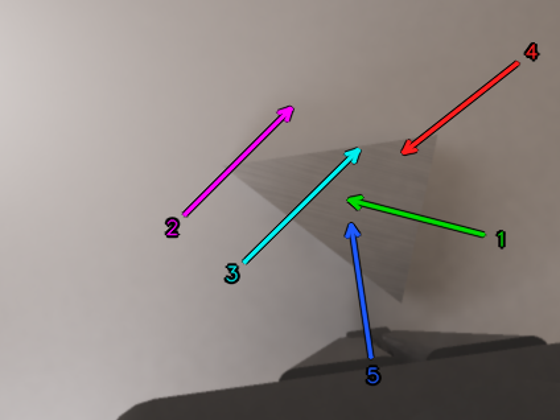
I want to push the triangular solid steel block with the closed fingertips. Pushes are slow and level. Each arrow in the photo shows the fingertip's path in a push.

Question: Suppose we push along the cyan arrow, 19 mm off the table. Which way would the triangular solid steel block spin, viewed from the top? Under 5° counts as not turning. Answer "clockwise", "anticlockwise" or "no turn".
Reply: clockwise
